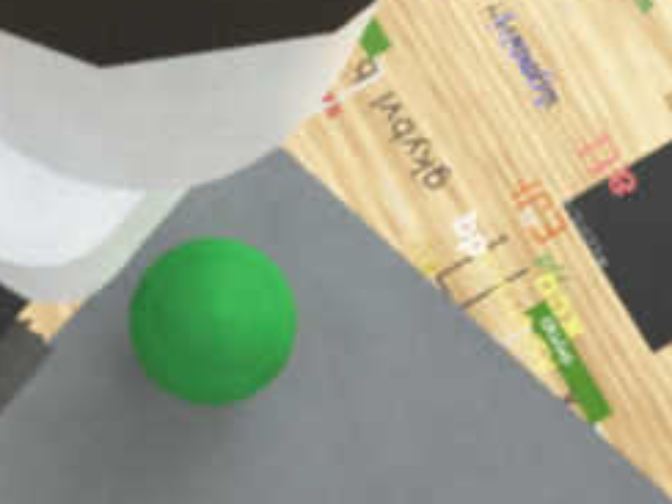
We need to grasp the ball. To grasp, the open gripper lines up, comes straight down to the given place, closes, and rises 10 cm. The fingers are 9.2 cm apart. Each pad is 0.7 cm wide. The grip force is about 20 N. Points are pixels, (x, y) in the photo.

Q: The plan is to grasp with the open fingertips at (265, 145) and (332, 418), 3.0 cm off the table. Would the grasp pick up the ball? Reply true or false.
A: false
